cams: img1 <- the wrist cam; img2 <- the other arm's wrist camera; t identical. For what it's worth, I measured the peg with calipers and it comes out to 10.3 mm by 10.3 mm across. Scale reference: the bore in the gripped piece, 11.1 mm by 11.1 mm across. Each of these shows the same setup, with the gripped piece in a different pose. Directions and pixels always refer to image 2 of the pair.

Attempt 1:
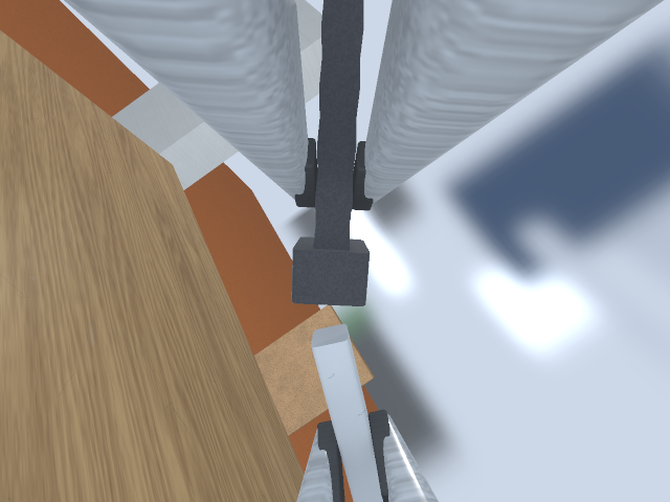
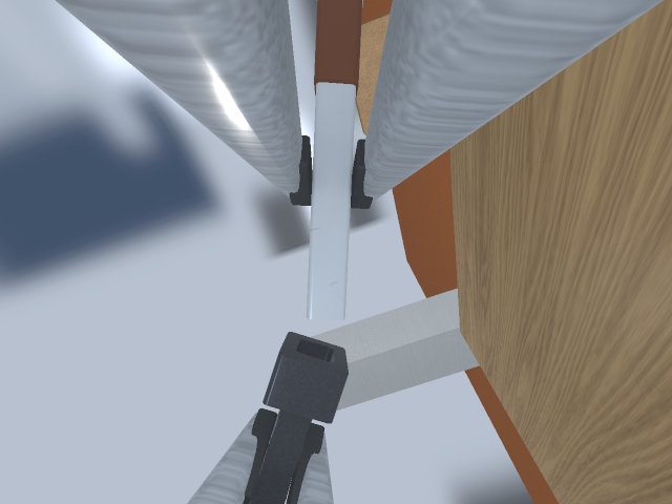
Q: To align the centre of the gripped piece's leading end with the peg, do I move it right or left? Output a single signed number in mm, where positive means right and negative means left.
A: 2.4
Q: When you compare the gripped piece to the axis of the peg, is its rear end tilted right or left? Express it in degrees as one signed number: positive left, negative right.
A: 15.7
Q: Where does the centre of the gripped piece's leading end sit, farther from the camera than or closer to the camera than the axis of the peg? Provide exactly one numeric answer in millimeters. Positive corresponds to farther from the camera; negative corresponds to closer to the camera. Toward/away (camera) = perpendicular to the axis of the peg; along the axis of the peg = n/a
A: 3.5
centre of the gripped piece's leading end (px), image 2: (315, 350)
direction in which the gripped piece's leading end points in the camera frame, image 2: [0.31, -0.95, -0.03]
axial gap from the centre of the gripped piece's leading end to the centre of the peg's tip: 11.3 mm

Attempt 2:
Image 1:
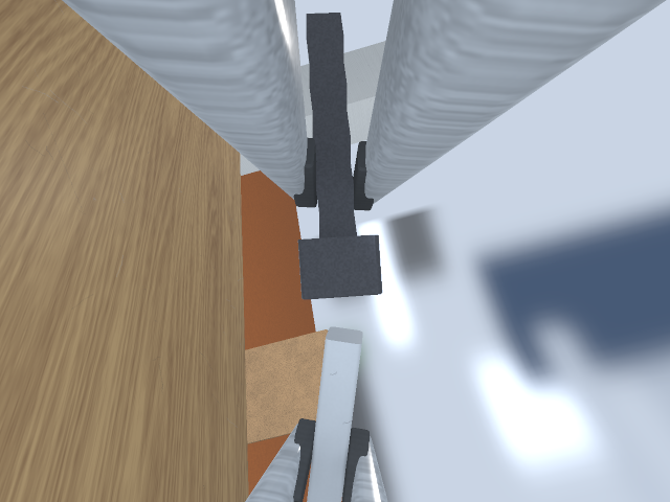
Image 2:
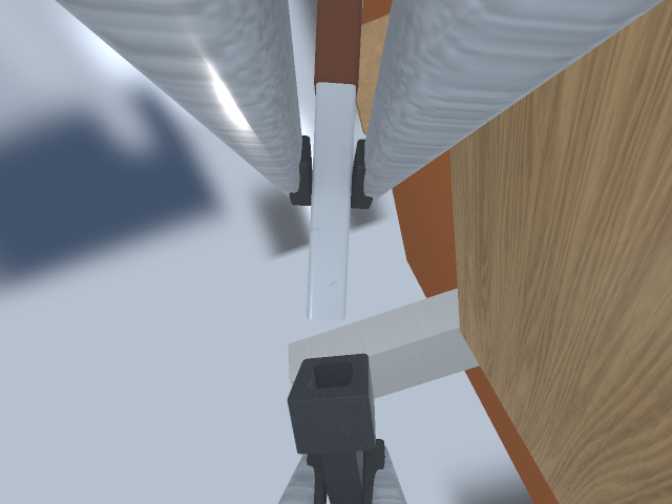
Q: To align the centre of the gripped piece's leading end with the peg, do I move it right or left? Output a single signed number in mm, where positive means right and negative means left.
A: -2.2
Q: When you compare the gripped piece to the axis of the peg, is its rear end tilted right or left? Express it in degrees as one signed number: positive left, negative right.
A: -11.0
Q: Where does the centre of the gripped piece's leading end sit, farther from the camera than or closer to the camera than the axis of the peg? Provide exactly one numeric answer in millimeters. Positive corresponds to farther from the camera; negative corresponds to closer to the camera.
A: -6.2
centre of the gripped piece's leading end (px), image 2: (331, 374)
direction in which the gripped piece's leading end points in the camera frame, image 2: [-0.14, -0.98, -0.17]
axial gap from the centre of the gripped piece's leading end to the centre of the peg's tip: 14.0 mm

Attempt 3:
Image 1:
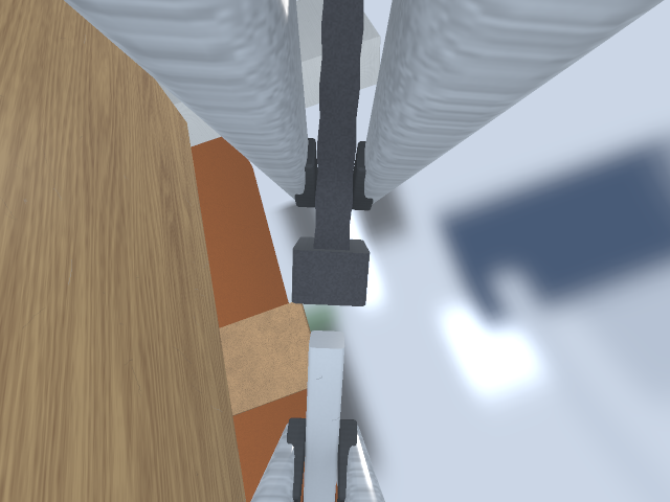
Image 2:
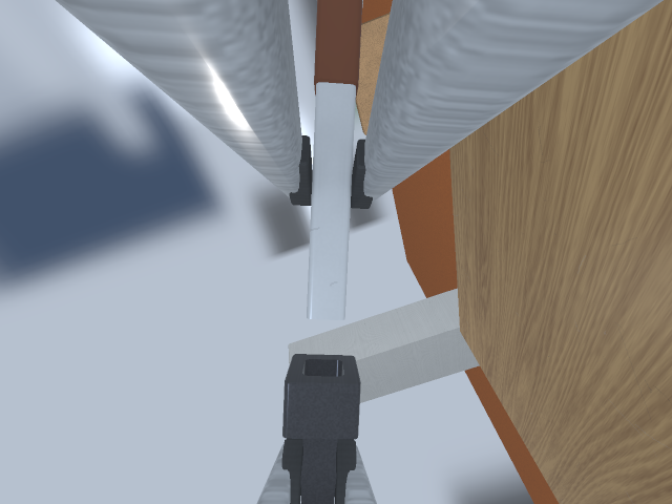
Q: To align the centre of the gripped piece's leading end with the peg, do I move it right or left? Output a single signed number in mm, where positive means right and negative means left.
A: 0.0
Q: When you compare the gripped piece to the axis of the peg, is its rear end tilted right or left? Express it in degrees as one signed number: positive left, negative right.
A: 0.0
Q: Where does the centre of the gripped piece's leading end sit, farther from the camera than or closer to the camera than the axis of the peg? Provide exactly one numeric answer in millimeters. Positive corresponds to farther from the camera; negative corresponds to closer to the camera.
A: 0.0
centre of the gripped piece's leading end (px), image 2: (323, 367)
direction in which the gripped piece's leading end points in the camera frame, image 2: [0.05, -1.00, -0.04]
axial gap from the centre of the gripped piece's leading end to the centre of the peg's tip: 14.8 mm

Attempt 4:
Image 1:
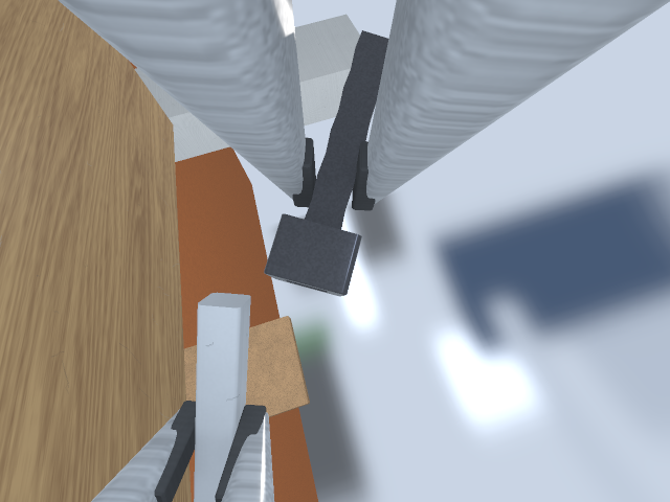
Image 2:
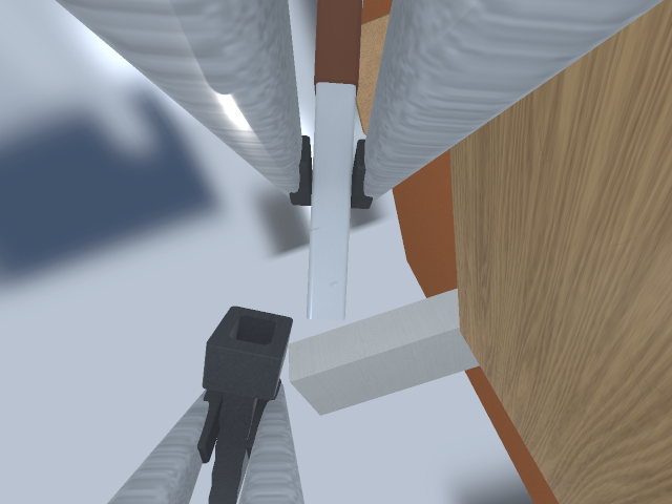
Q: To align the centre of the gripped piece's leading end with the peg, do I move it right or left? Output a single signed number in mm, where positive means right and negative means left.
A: 19.5
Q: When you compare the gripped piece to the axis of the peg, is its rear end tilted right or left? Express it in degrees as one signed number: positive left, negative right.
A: 8.1
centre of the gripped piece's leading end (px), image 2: (254, 329)
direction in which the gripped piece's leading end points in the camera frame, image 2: [0.24, -0.91, -0.34]
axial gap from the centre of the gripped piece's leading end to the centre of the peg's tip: 4.9 mm
